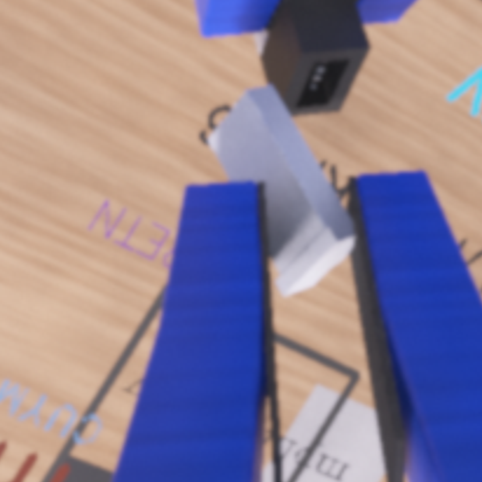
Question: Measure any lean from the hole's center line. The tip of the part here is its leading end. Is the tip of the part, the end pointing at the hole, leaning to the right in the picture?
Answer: No
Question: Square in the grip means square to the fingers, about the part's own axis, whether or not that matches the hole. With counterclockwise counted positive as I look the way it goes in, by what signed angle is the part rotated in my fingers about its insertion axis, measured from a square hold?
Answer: -33°
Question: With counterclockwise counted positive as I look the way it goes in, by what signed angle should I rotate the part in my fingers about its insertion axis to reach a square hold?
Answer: 33°
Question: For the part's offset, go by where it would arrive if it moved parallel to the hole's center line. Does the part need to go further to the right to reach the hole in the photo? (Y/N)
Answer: Y
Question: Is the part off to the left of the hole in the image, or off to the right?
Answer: It's off to the left.
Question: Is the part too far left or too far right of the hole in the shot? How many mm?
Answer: Left, 11.1 mm
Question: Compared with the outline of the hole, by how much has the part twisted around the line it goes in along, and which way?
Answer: Clockwise, 19°.
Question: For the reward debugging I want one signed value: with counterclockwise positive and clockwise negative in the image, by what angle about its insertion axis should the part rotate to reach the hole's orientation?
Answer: 19°
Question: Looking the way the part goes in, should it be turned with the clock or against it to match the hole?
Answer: Against it
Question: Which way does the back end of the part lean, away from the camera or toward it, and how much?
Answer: Away from the camera, 6 degrees.
